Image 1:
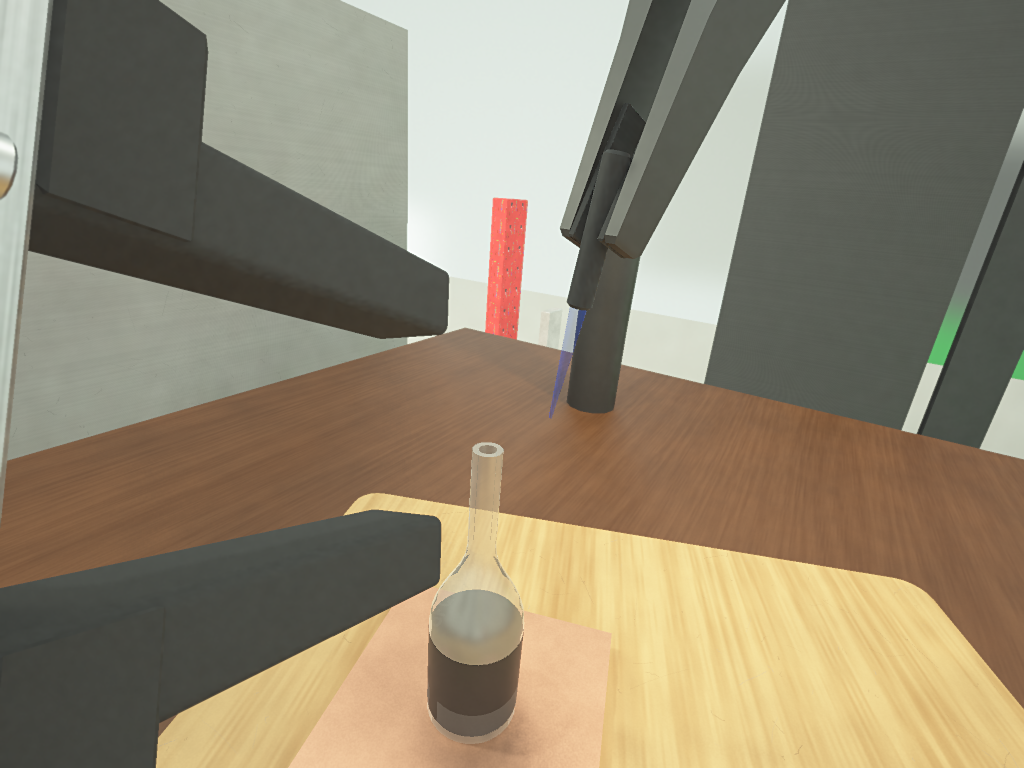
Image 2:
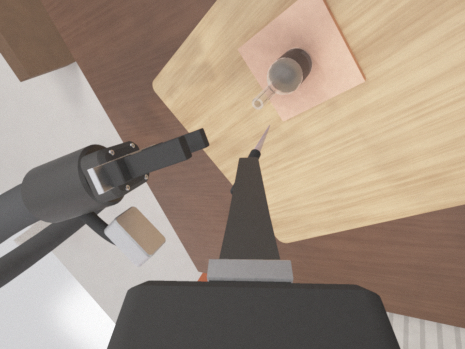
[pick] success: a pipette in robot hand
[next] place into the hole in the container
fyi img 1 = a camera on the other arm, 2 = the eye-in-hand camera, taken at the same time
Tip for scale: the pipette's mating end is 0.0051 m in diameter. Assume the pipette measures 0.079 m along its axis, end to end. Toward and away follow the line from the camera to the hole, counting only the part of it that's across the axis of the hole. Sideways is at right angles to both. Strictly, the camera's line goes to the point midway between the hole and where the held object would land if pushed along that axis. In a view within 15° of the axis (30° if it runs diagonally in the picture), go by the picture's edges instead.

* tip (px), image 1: [550, 417]
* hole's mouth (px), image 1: [487, 449]
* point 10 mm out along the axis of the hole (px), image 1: [489, 421]
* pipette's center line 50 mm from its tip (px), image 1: [590, 261]
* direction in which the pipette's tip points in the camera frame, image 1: [-0.20, 0.91, 0.35]
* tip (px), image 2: [269, 125]
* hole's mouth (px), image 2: [257, 103]
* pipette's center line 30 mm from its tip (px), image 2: [258, 147]
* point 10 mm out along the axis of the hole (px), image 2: [252, 108]
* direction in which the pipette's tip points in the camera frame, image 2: [0.37, -0.64, 0.67]
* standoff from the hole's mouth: 0.0122 m
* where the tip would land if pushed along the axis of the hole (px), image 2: [274, 119]
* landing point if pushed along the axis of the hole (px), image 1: [546, 451]
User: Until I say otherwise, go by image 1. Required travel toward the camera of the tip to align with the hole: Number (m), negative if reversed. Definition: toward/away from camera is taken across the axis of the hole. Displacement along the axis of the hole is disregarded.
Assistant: 0.0023
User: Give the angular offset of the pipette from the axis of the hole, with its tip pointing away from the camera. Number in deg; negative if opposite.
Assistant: 0
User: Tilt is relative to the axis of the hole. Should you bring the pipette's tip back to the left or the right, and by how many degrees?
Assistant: The right, 7°
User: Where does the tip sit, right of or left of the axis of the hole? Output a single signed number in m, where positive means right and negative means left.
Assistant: 0.0191
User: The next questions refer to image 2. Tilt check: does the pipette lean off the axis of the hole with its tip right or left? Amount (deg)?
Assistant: left, 7°
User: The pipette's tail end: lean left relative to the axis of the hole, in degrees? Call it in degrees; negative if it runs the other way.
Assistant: -7
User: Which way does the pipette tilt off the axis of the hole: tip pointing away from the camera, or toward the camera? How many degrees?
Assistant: toward, 1°
